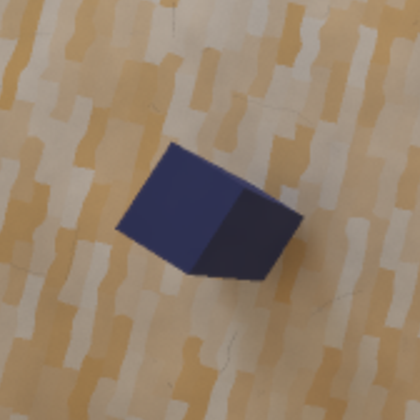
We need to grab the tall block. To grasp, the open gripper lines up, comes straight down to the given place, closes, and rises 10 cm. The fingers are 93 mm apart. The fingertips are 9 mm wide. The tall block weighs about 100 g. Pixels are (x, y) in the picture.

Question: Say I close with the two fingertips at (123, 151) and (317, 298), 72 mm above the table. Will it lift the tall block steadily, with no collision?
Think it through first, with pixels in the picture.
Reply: Way in: clear.
The fingers overlap it by 38 mm from their tips.
Width at the pads: 30 mm
Once gripped, the pads press on it head-on.
Weight: about 100 g
Center of mass: (224, 222), 1 mm horizontally from the middle of where it's gripped
The pads can hold that.
Answer: Yes.
